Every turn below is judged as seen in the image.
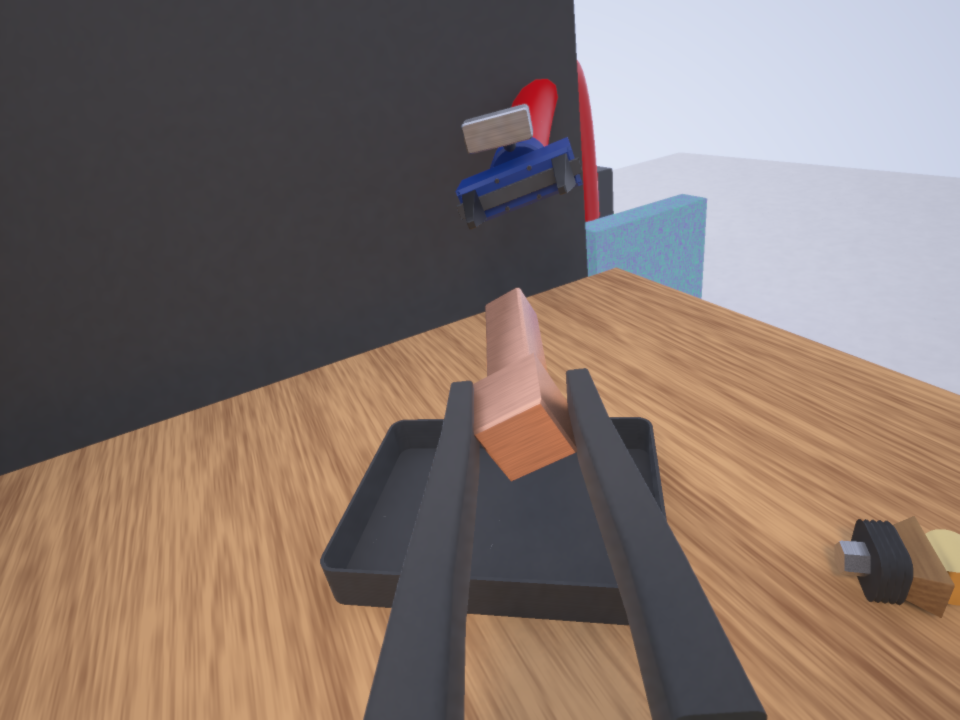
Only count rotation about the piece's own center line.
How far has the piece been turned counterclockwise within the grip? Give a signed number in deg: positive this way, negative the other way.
25
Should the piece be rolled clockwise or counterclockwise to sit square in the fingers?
Clockwise
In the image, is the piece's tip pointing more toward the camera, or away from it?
Away
